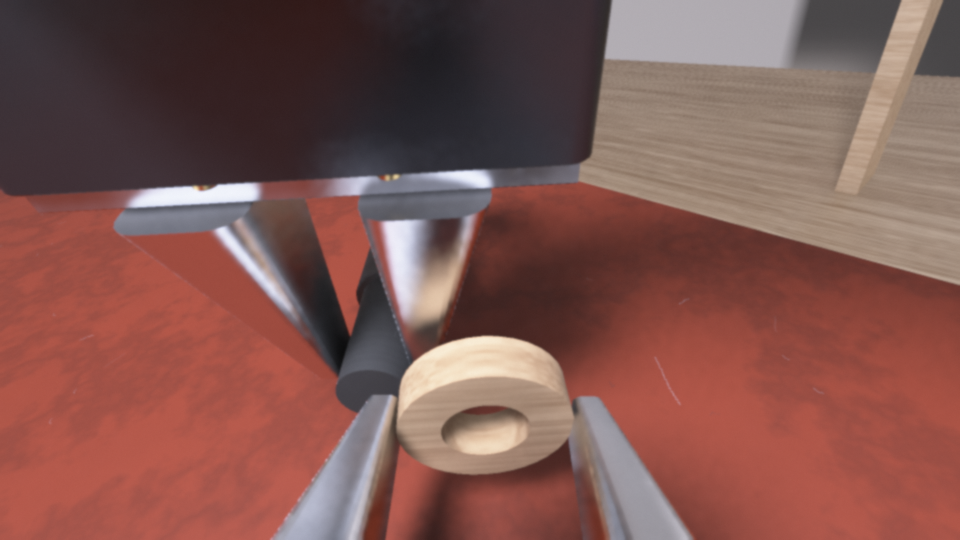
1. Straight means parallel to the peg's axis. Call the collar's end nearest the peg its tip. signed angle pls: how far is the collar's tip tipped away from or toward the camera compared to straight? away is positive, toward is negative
-2°

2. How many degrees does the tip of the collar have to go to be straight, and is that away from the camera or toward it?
2°, away from the camera

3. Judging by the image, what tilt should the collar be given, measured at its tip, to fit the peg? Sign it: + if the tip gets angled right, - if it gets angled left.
3°

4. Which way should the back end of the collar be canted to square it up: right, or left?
It should be canted left.

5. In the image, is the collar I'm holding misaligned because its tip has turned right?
No

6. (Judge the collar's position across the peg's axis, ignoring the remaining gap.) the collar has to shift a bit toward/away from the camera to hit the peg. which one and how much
away, 8.6 mm

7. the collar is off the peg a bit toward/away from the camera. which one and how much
toward, 8.6 mm

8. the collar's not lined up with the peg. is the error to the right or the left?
to the right

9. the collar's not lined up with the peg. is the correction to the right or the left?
to the left

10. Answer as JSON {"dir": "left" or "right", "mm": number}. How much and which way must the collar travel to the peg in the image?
{"dir": "left", "mm": 29.7}
